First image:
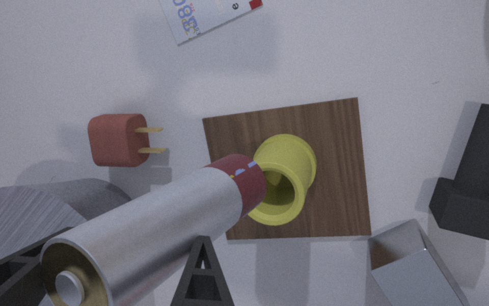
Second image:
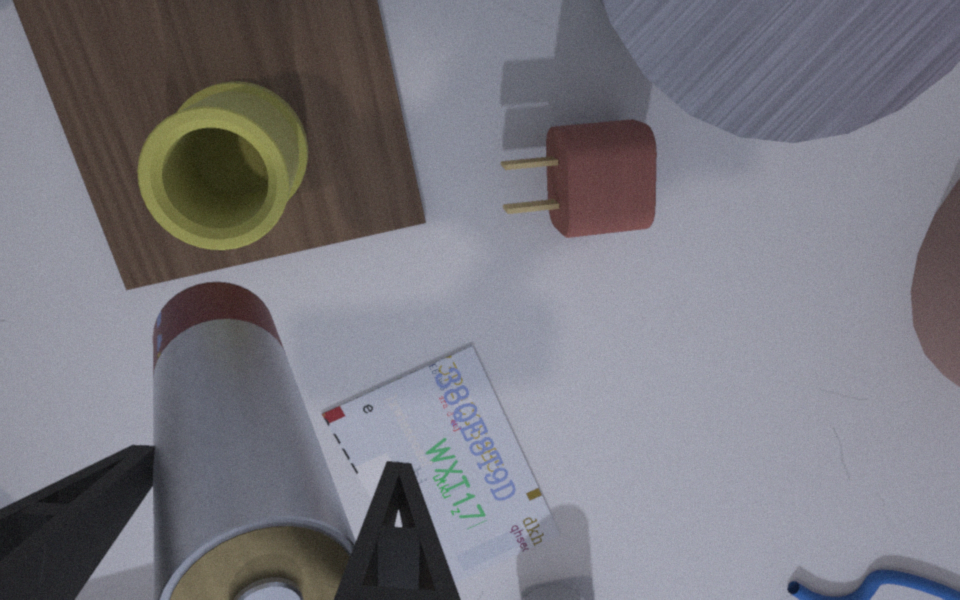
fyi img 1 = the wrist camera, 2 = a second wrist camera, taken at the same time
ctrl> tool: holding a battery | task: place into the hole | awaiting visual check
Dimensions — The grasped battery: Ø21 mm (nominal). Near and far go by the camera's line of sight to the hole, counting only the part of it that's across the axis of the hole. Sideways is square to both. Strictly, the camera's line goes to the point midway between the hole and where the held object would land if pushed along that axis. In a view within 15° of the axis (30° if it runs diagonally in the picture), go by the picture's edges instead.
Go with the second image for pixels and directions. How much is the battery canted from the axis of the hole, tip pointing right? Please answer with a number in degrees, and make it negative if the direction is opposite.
-12

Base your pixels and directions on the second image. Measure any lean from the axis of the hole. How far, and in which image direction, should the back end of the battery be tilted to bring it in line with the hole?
12° to the left

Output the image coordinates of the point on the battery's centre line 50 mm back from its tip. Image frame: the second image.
(244, 492)

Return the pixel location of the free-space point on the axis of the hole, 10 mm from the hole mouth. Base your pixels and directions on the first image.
(265, 203)

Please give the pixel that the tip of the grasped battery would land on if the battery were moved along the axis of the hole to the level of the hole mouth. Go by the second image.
(243, 269)

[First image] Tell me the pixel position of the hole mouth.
(270, 194)

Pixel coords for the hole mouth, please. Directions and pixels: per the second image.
(214, 181)

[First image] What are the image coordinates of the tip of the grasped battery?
(240, 182)

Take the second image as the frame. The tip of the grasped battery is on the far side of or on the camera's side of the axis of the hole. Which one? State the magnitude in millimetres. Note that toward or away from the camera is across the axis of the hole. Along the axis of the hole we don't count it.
far side, 15.1 mm

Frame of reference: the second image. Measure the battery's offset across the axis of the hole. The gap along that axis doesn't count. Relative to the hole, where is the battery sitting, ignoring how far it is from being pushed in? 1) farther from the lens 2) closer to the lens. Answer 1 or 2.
1

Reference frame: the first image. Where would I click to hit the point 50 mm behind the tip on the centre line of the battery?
(142, 243)

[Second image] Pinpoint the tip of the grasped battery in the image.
(215, 334)

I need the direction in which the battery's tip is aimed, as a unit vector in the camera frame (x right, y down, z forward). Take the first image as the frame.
[0.46, -0.23, 0.86]

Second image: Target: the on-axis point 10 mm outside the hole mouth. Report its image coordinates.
(206, 190)

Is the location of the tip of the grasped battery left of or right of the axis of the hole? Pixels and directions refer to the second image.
right

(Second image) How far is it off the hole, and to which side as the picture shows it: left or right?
14.8 mm to the right

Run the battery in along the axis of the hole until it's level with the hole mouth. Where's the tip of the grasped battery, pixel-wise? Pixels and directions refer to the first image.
(262, 151)
